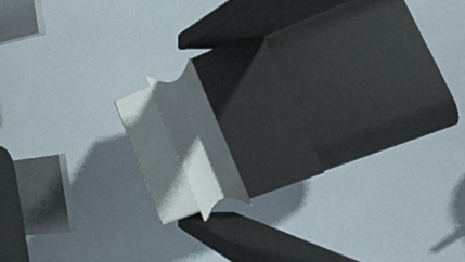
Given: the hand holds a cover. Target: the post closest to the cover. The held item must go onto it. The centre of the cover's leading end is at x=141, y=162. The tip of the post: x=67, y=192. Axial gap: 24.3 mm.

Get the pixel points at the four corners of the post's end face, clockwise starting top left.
x=58, y=154, x=65, y=152, x=77, y=229, x=70, y=232

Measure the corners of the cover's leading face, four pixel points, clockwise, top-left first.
x=113, y=100, x=124, y=108, x=169, y=222, x=161, y=225

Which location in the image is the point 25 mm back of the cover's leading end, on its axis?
x=250, y=120

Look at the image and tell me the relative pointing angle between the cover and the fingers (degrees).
74

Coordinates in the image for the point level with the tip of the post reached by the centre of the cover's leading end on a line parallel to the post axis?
x=48, y=174

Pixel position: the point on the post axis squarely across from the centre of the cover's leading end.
x=157, y=183

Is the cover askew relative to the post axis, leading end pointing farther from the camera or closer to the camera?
closer

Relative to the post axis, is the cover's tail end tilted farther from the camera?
yes

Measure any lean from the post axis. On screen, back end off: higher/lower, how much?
Higher, 15°

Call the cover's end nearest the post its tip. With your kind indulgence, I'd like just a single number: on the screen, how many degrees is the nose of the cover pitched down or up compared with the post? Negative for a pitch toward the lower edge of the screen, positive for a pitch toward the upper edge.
-15°

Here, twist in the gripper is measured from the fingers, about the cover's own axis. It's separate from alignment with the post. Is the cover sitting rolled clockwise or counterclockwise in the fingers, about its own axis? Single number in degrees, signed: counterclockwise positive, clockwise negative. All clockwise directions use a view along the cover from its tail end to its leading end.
-6

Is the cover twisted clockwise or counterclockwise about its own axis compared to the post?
clockwise

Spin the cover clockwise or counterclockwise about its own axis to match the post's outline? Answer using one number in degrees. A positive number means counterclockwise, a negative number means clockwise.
7

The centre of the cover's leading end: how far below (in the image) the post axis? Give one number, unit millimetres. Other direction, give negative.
-5

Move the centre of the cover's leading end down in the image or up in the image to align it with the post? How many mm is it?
5 mm down

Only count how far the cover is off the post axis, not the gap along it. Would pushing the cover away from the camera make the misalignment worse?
No

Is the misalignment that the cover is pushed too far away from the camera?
No

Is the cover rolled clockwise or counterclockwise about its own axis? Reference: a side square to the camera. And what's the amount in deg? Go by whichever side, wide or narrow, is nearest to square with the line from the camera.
6 degrees clockwise

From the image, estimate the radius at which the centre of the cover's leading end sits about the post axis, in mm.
11
